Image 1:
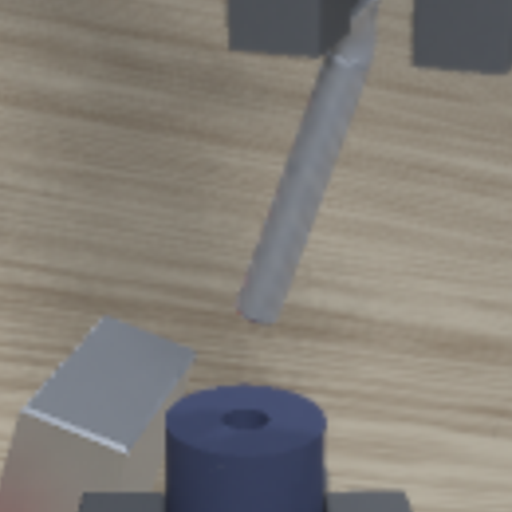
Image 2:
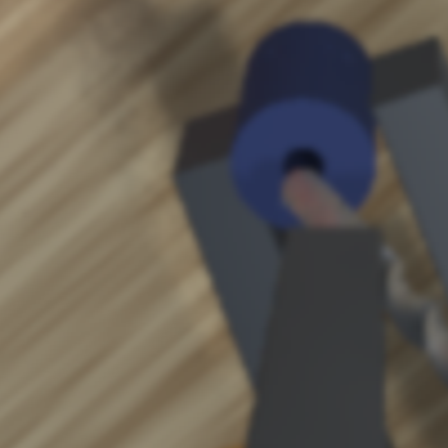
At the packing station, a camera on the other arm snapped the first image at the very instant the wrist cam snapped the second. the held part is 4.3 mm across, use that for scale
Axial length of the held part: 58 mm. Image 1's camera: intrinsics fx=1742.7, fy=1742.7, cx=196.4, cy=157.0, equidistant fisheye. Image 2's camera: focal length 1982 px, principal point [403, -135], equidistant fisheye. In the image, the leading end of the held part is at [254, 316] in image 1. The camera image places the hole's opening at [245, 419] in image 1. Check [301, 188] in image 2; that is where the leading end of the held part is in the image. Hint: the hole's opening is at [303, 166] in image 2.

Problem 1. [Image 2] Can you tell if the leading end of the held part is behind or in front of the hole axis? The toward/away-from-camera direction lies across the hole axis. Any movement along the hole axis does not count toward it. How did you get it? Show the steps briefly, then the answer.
Image 2: leading end at [301, 188], hole at [303, 166]
Image 1: leading end at [254, 316], hole at [245, 419]
Let g be the gap along the axis, d the offset away from image 2's camera, and s the offset to the right in image 2
s ≈ 0.0 mm
In image 2 it looks 2.3 mm out along the axis: 0.42 g + 0.91 d = 2.3
In image 1 it looks 9.6 mm out along the axis: 0.9 g - 0.41 d - 0.17 s = 9.6
Solving: g = 9.8 mm, d = -2.0 mm
=> In front

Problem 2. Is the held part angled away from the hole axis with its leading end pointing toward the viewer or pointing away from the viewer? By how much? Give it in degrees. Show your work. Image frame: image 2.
Leading end at [301, 188]
30 mm back along its center line: [391, 286]
If it were straight, that would be at [292, 337]
The difference has a component of 49.1 px toward the viewer
At about 10.17 px/mm, that's 49.1 / 10.17 = 4.8 mm
Its back end leans asin(4.8 / 30) = 9° that way, so its leading end points away from the viewer
=> 9° away

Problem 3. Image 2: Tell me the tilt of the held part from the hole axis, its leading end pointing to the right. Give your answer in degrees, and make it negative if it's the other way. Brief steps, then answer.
Leading end at [301, 188]
30 mm back along its center line: [391, 286]
If it were straight, that would be at [292, 337]
The difference has a component of 95.8 px to the right
At about 11.71 px/mm, that's 95.8 / 11.71 = 8.2 mm
Its back end leans asin(8.2 / 30) = 16° that way, so its leading end points to the left
=> -16
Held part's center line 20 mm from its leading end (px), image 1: [326, 118]
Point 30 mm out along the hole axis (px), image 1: [248, 113]
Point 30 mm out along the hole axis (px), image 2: [294, 303]
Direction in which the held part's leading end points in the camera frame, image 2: [-0.30, -0.13, 0.94]
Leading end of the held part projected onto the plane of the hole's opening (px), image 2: [304, 148]
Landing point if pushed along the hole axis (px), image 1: [253, 410]

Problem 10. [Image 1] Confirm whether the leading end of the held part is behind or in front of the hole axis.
Behind

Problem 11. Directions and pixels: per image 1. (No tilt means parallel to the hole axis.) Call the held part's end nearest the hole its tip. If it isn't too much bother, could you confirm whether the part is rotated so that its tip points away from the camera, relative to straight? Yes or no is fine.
No

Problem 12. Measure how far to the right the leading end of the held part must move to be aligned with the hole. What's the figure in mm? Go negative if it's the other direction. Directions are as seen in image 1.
-0.7

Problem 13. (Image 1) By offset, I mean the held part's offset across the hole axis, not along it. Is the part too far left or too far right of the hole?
right
